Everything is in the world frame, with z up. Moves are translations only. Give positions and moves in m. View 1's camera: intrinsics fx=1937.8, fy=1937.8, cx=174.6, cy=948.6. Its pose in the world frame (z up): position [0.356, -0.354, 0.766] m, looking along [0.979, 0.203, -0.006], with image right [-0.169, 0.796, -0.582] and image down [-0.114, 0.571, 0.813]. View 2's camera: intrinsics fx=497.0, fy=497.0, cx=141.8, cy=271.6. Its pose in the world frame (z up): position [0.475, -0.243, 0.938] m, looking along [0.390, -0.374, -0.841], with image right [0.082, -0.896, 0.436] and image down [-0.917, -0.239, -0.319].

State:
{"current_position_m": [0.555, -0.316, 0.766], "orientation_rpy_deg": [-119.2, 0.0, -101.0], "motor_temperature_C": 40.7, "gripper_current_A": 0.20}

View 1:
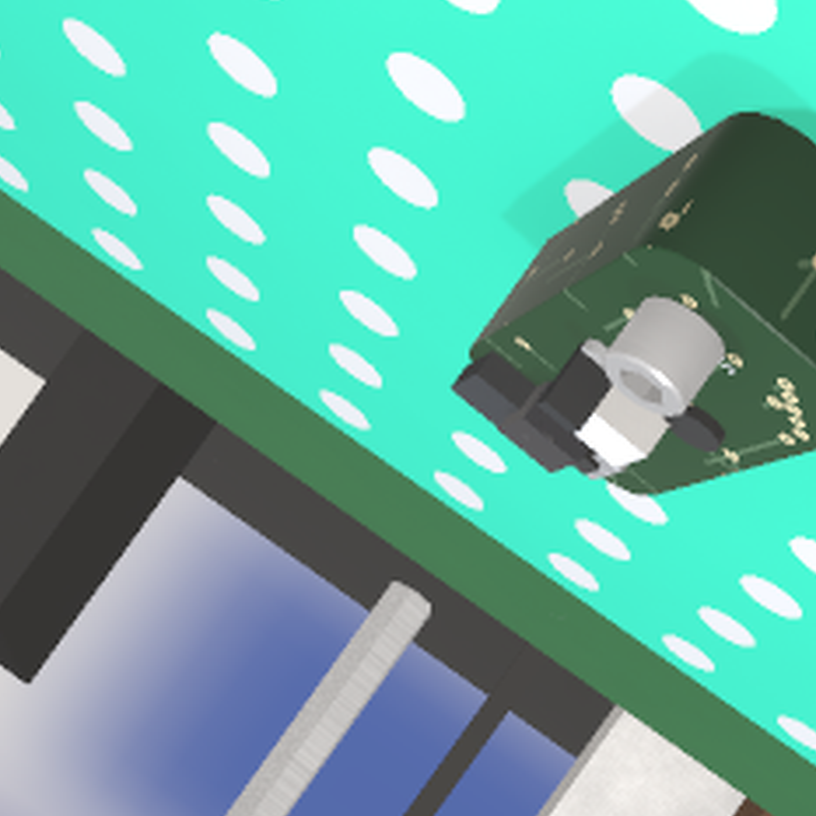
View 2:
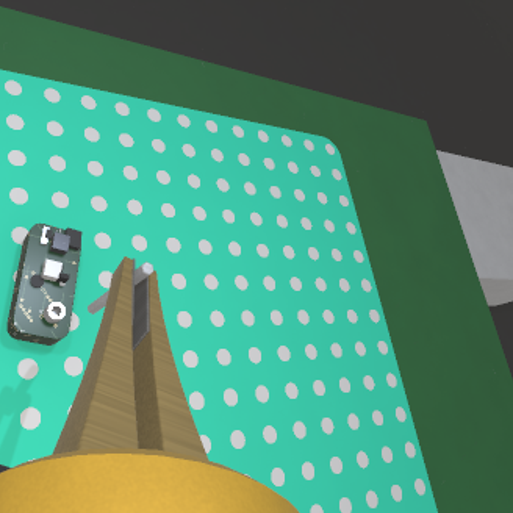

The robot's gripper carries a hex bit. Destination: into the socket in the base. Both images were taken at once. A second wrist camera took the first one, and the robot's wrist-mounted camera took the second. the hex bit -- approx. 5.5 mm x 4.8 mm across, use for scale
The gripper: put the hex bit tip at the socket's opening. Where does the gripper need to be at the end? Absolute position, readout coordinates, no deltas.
[0.562, -0.308, 0.732]
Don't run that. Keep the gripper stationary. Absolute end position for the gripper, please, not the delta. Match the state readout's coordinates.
[0.555, -0.316, 0.766]
